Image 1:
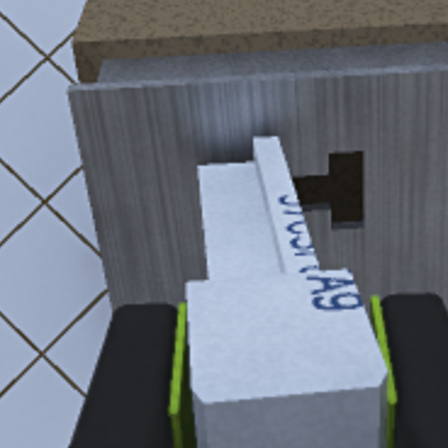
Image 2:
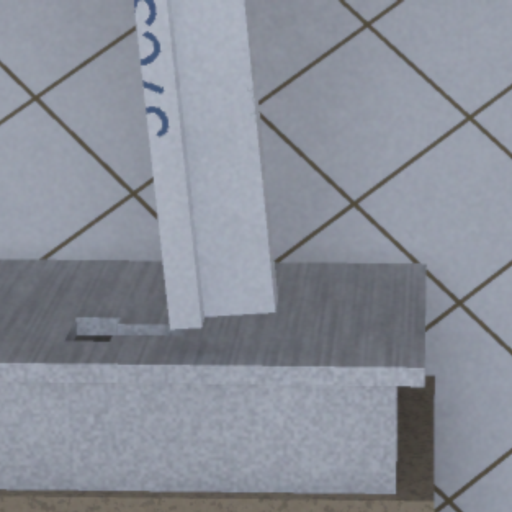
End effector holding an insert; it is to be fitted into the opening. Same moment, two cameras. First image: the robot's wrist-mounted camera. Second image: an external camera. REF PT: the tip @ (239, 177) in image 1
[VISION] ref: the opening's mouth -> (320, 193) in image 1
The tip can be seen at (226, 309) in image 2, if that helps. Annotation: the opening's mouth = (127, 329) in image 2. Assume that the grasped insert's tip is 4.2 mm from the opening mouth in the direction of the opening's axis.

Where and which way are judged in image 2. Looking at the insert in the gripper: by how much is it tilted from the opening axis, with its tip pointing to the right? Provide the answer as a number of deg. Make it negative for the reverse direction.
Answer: 5.6
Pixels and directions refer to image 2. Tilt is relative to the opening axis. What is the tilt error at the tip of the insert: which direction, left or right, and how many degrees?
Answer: Right, 5.6°
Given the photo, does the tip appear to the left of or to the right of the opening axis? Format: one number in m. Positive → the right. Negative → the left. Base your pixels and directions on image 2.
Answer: 0.0129
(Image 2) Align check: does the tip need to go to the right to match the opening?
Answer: no
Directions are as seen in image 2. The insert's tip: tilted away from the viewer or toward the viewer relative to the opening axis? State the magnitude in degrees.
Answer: away, 7.3 degrees
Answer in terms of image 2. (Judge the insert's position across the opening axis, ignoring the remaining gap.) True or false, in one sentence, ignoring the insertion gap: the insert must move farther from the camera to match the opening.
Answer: True, it must move farther from the camera.
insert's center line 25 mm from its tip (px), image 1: (251, 239)
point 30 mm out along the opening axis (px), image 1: (331, 292)
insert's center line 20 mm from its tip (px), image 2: (210, 162)
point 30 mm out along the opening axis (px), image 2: (125, 105)
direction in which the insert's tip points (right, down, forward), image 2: [0.08, 0.93, 0.35]
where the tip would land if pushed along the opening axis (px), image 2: (226, 340)
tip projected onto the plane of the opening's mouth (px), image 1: (239, 165)
